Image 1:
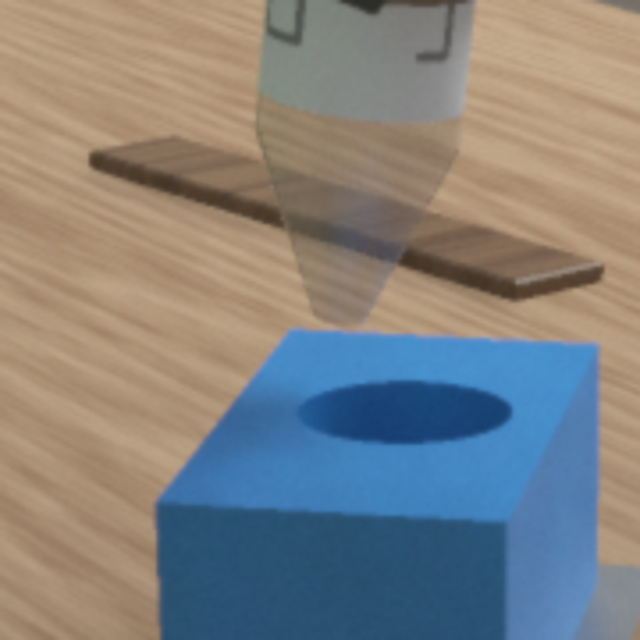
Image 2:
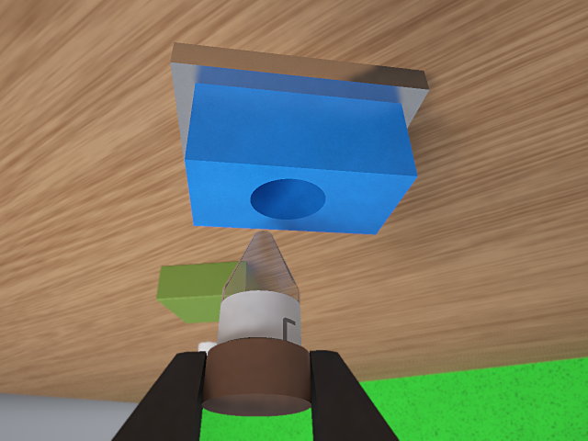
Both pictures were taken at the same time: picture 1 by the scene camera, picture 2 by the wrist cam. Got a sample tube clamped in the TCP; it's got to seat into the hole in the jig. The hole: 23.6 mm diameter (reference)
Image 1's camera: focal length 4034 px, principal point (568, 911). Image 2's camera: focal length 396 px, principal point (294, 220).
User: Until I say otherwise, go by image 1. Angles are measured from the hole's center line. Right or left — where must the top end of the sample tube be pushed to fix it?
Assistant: It must be pushed to the left.
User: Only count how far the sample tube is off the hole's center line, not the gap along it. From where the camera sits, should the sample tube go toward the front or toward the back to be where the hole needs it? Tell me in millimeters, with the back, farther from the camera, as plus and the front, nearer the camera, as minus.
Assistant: -8.4 mm
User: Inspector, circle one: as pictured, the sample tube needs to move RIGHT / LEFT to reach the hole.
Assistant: Right
